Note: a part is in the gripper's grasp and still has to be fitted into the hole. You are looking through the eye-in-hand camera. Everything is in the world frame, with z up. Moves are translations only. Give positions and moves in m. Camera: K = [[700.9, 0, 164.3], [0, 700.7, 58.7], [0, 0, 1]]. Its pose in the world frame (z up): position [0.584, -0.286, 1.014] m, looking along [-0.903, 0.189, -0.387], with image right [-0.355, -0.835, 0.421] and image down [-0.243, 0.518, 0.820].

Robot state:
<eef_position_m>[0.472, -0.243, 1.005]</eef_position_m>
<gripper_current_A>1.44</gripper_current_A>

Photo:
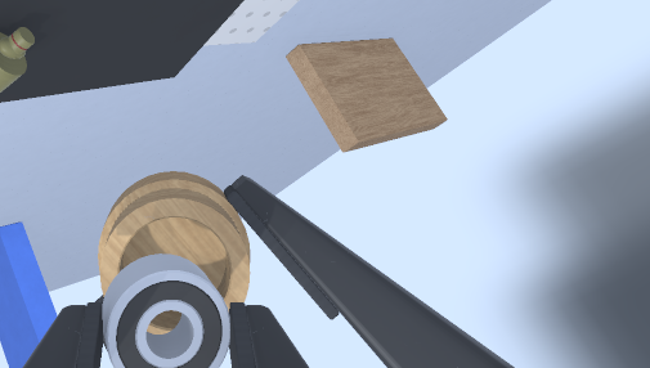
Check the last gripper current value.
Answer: 1.44 A
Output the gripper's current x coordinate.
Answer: 0.472 m
